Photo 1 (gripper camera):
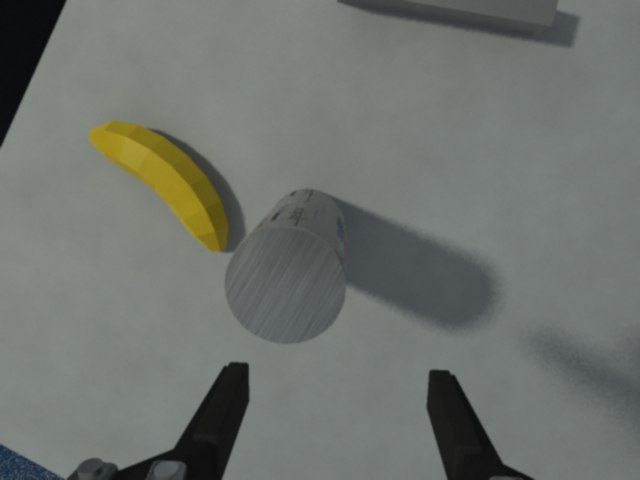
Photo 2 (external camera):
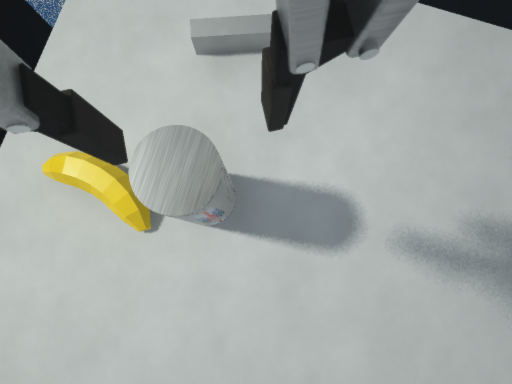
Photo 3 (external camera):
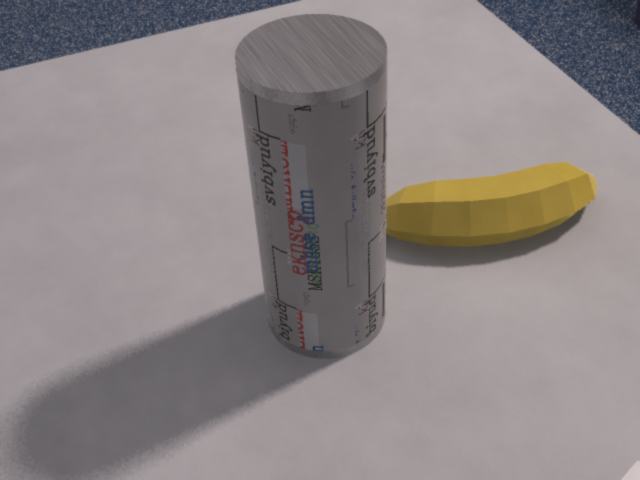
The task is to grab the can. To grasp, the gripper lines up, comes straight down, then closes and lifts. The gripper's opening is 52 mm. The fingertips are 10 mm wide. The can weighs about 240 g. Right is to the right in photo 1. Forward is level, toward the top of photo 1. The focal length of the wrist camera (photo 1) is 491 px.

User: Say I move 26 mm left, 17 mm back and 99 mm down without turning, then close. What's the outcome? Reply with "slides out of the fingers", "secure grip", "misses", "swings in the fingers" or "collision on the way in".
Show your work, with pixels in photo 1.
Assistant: Open fingertips: (235, 310) and (339, 314)
Their height above the table: 106 mm
Way in: clear.
The fingers overlap it by 28 mm from their tips.
They meet a corner or a slope.
That's too steep for friction to hold.
Answer: slides out of the fingers

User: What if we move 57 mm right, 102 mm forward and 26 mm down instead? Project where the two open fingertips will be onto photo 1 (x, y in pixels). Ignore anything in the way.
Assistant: (448, 27) and (629, 28)

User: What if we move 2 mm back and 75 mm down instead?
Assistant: (281, 300) and (399, 304)

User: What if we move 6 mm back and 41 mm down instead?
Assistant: (270, 342) and (408, 347)

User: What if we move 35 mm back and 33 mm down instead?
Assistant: (269, 422) and (408, 428)

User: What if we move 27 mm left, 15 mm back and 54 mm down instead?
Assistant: (210, 347) and (336, 352)
